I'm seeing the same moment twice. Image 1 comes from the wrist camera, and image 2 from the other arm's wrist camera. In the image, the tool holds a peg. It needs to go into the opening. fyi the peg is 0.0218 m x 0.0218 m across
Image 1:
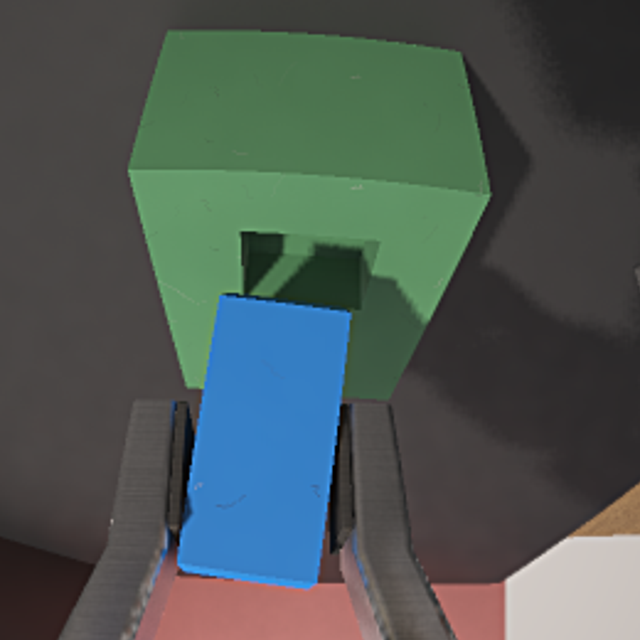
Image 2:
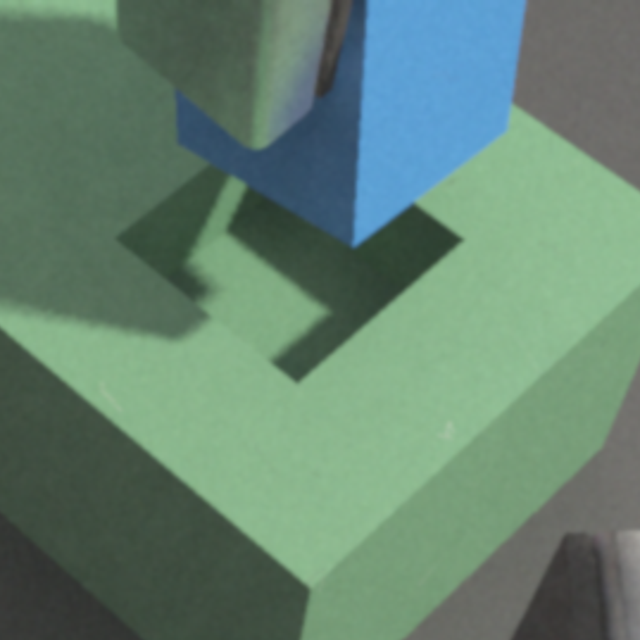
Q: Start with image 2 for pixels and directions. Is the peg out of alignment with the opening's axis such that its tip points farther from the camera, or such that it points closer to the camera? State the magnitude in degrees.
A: 9° closer

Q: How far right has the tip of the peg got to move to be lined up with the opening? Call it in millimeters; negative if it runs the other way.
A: -3.7

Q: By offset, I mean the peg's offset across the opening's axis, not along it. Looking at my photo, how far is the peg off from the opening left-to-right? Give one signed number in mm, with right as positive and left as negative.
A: +3.7 mm

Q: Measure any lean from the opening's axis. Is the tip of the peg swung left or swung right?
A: It's swung right.

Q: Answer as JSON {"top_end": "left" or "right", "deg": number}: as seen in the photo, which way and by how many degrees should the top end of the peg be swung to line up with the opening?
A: {"top_end": "right", "deg": 5}

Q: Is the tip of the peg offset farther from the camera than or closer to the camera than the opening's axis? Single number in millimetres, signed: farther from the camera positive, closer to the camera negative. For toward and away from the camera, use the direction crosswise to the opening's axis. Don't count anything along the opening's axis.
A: 1.8
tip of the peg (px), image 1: (284, 319)
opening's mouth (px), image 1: (306, 273)
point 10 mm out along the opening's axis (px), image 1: (304, 318)
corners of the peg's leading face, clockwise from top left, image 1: (228, 292), (343, 307), (332, 342), (234, 329)
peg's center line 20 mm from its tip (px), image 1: (269, 426)
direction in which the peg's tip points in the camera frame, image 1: [0.14, -0.98, 0.15]
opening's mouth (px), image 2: (289, 239)
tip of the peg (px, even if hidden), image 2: (341, 147)
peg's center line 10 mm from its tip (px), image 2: (345, 55)
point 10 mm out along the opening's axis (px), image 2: (298, 169)
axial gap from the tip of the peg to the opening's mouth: 11.6 mm
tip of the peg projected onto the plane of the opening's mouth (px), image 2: (328, 229)
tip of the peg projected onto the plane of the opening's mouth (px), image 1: (287, 266)
